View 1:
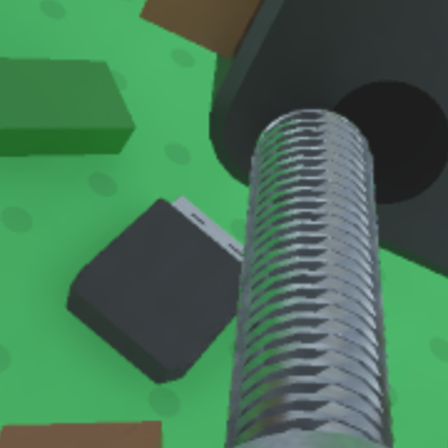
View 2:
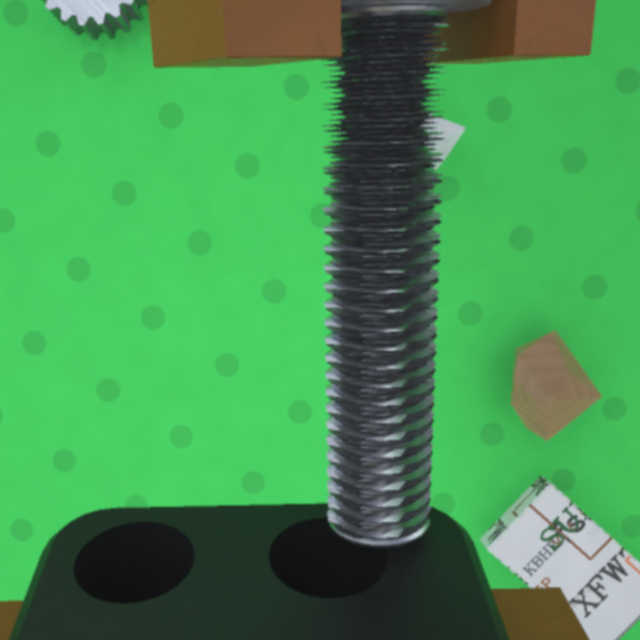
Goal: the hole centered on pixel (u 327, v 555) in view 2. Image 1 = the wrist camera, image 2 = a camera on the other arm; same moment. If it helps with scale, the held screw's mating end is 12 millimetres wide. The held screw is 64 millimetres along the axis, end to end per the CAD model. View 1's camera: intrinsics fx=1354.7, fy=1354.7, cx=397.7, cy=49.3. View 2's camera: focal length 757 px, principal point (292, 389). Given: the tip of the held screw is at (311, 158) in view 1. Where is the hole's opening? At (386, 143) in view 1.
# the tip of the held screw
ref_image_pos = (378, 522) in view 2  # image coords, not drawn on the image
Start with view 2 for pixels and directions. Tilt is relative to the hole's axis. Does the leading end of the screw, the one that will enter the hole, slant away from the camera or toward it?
toward
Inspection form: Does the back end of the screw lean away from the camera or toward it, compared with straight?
The back end leans 8° away from the camera.
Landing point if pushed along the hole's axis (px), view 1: (311, 155)
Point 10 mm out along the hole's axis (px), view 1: (396, 178)
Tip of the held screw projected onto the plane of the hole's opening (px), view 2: (378, 527)
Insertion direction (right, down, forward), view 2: [0.00, 0.87, 0.49]
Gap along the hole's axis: 0.9 mm
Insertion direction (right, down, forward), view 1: [-0.10, -0.26, 0.96]
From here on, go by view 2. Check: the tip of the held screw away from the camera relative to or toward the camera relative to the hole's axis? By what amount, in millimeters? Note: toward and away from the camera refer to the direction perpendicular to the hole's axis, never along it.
Away, 5.3 mm
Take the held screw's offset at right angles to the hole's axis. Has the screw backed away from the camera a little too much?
Yes
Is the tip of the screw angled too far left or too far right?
Too far right
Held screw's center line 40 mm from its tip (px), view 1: (309, 416)
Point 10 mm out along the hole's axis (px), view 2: (330, 481)
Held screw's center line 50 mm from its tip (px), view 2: (383, 47)
